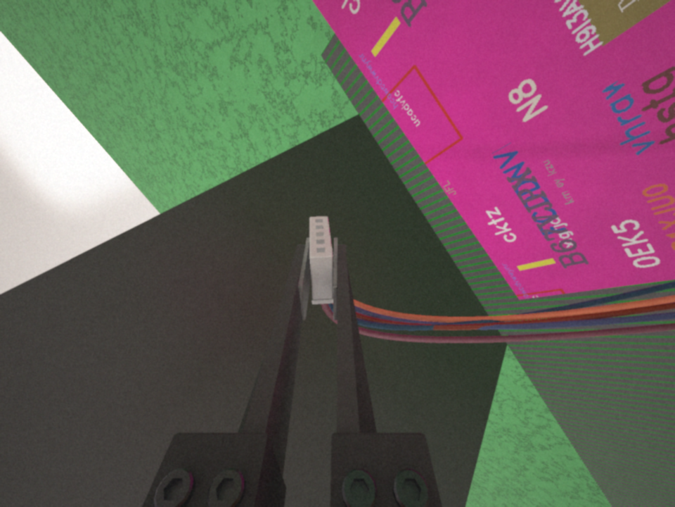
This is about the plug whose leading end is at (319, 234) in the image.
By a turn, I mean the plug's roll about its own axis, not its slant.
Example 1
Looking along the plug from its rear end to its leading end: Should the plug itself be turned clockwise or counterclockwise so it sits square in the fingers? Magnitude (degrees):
Counterclockwise, 5.1 deg
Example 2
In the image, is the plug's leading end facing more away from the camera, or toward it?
Toward
